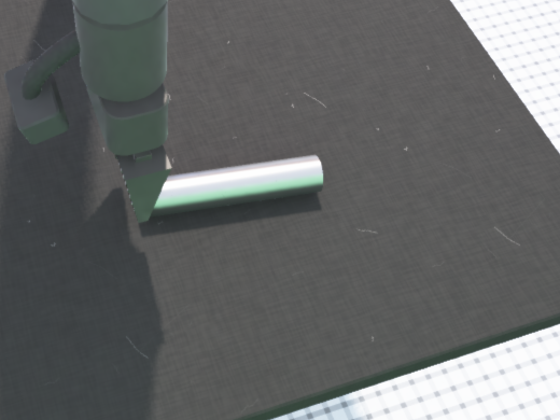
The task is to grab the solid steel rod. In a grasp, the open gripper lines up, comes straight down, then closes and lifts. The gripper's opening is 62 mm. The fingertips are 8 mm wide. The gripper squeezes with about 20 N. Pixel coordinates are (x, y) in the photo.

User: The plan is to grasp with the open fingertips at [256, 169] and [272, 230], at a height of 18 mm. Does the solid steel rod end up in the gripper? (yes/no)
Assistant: no
